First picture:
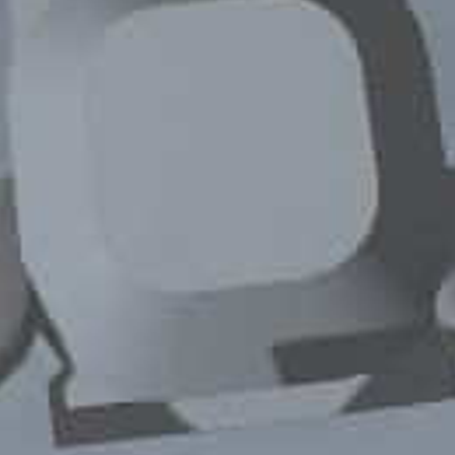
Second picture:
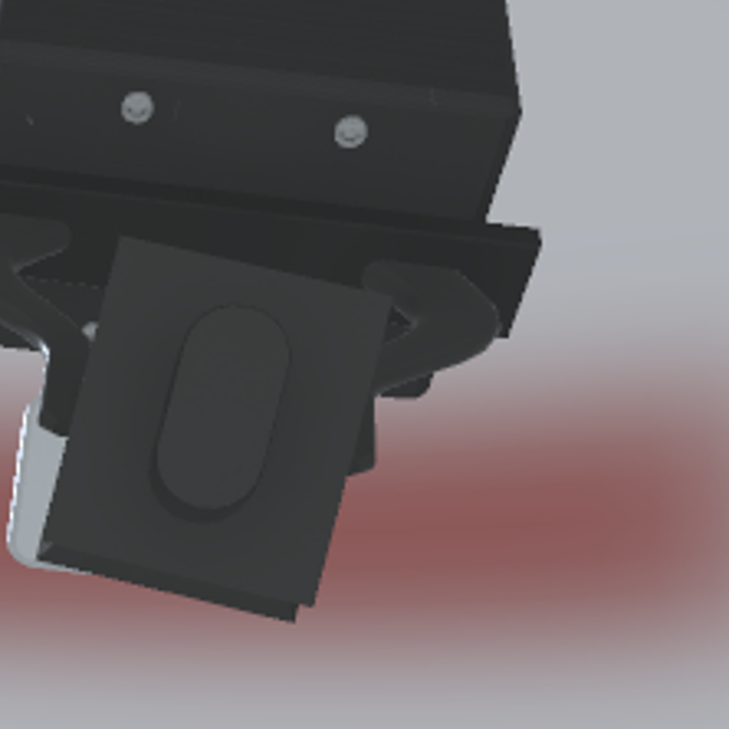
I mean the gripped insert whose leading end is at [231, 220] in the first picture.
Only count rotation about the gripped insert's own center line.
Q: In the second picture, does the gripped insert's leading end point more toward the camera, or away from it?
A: Toward
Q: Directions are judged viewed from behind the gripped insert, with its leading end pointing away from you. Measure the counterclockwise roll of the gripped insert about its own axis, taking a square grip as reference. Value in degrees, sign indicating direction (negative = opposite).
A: 5.8
